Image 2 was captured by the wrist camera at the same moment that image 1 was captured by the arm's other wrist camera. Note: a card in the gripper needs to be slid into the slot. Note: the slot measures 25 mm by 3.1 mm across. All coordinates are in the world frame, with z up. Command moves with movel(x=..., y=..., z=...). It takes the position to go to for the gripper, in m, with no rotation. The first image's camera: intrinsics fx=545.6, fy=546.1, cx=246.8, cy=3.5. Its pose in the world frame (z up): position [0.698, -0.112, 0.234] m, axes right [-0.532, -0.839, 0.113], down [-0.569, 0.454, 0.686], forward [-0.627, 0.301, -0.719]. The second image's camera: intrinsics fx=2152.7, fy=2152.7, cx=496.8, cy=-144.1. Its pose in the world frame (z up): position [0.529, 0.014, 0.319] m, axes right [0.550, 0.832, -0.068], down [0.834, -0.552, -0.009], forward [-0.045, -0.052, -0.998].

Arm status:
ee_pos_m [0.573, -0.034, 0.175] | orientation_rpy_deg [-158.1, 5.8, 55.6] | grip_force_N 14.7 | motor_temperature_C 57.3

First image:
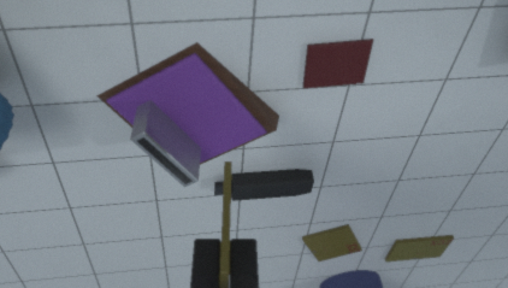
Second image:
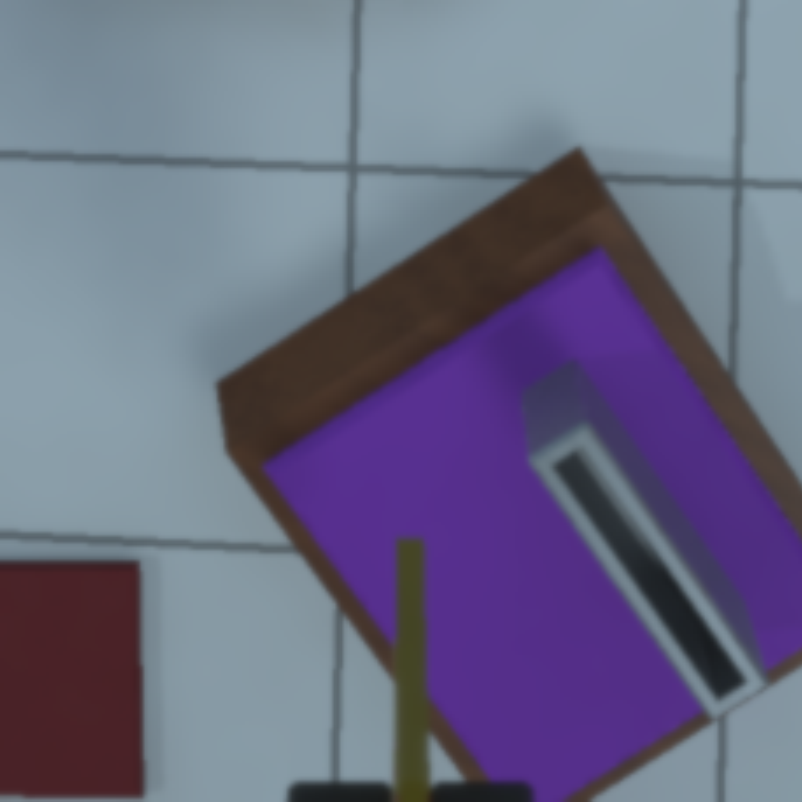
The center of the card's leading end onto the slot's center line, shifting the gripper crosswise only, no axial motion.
movel(x=0.582, y=-0.016, z=0.173)
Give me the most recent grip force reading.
14.7 N
